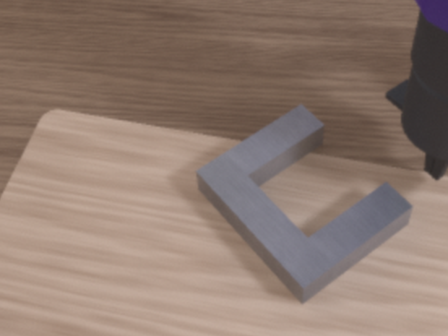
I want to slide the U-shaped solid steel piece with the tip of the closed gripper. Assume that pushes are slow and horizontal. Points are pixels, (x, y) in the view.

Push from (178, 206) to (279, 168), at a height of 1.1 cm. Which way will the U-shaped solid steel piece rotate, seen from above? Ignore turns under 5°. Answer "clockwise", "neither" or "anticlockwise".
clockwise
